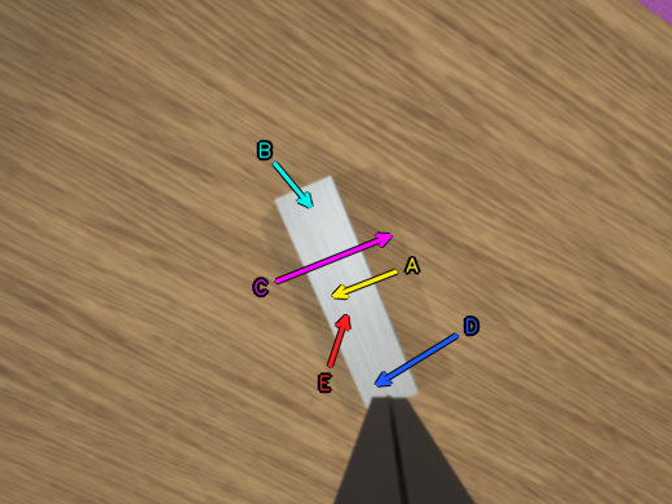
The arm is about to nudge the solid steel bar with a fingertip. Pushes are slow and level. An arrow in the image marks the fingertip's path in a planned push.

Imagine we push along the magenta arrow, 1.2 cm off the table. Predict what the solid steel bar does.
It slides, and turns clockwise by about 45° (seen from above).
